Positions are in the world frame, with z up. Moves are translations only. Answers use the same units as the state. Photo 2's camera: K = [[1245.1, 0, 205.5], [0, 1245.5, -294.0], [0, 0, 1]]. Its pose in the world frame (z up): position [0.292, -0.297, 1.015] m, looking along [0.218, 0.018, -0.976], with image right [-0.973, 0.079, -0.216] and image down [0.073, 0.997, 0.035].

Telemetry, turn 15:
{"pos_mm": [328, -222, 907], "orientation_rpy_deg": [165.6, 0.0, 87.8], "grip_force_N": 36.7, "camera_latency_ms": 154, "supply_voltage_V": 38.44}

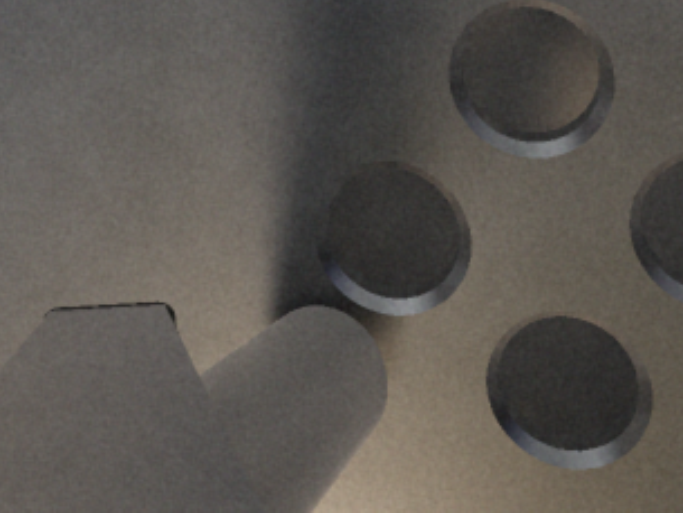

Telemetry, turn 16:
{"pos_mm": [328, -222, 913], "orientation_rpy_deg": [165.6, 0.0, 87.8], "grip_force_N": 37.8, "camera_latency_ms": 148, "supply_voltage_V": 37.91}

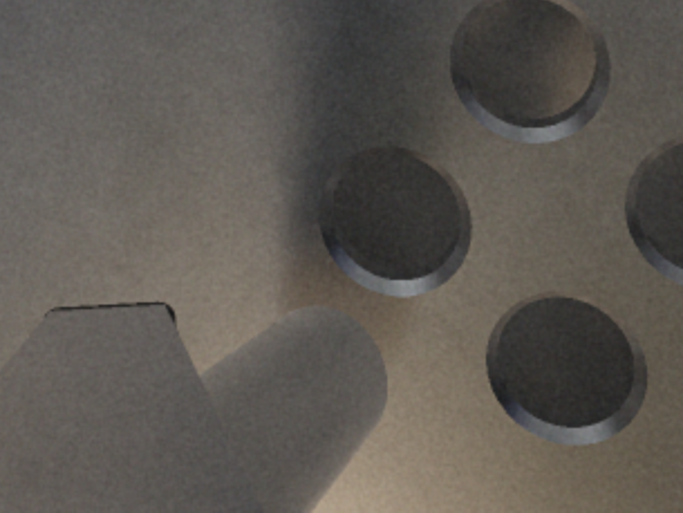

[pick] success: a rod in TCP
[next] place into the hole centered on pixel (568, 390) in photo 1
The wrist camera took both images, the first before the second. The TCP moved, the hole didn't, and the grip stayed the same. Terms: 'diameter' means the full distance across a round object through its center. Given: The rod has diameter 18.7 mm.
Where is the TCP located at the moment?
[328, -222, 913]

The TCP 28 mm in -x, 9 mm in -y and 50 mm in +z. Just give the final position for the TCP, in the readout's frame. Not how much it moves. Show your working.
Now at [328, -222, 913]
Move by [-28, -9, 50]
x: 328 - 28 = 300
y: -222 - 9 = -231
z: 913 + 50 = 963
Answer: [300, -231, 963]

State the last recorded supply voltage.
37.91 V
